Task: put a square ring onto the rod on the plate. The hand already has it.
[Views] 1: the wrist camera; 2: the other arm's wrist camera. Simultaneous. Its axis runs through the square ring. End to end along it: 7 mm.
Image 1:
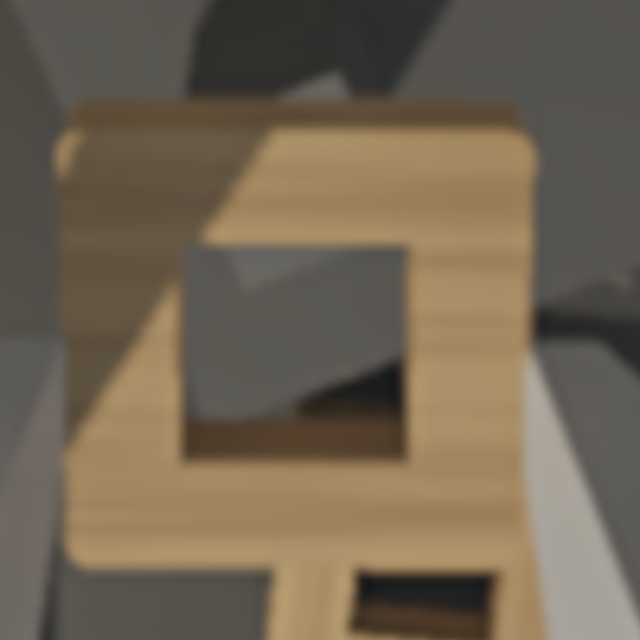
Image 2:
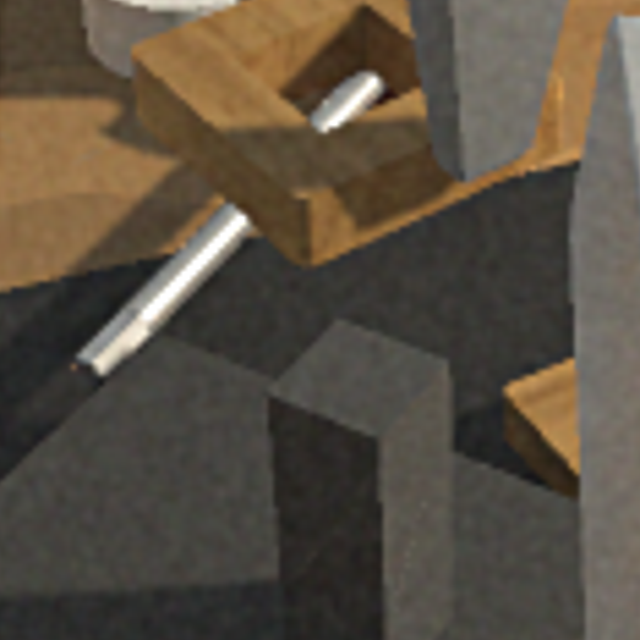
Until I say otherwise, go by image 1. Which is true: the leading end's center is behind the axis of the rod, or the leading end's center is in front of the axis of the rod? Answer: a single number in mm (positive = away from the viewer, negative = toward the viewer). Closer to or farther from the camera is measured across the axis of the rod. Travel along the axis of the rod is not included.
0.1

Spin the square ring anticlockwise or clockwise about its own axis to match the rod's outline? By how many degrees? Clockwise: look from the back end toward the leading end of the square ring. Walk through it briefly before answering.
Across its leading end, its midline runs from [72, 312] to [517, 315]
Matched to the rod, that would run from [92, 393] to [502, 232]
So it's rolled about 23° clockwise
Answer: 23 deg anticlockwise

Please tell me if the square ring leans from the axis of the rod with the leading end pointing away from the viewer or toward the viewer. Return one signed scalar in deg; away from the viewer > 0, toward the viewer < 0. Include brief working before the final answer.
If it were straight, the square ring would be seen about 19° from end-on
It's seen about 19° from end-on
Its back end leans 19 - 19 = 0°
Answer: 0
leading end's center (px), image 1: [294, 314]
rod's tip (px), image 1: [290, 183]
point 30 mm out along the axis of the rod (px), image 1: [289, 325]
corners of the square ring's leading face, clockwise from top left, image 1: [67, 98], [524, 99], [510, 519], [77, 516]
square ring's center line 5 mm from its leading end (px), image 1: [294, 342]
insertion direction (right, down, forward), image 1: [0.03, -0.31, 0.95]
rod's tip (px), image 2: [358, 377]
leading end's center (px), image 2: [346, 134]
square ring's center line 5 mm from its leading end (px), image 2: [344, 86]
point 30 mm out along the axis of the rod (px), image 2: [347, 113]
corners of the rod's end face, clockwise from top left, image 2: [338, 318], [449, 361], [379, 439], [266, 393]
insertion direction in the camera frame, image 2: [0.07, 0.84, 0.53]
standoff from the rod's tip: 27.5 mm
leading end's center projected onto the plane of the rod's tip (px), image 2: [357, 374]
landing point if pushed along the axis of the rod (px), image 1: [295, 184]
